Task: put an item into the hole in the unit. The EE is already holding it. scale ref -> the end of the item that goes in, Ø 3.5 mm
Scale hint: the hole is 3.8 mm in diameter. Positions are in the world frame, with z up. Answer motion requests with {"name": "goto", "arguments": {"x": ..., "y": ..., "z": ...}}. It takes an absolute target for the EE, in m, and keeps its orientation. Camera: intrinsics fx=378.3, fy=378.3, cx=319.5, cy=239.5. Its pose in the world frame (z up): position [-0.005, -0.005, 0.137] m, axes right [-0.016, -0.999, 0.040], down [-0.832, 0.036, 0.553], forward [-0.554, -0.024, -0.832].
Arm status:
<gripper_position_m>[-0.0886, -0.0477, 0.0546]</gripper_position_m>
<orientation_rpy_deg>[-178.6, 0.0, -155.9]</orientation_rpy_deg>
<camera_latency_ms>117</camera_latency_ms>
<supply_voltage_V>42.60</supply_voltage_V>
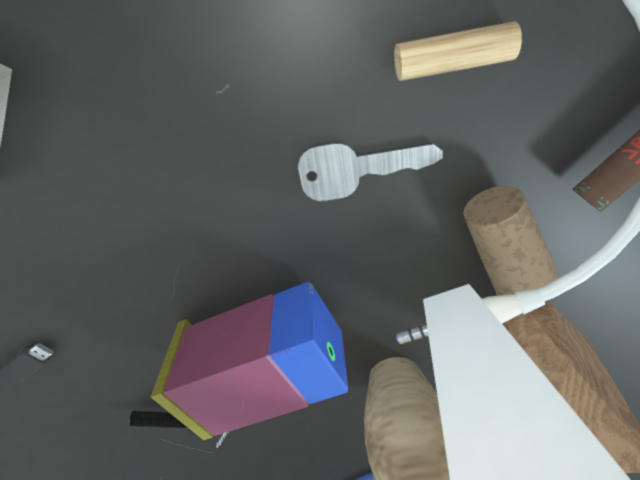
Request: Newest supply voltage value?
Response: 42.60 V
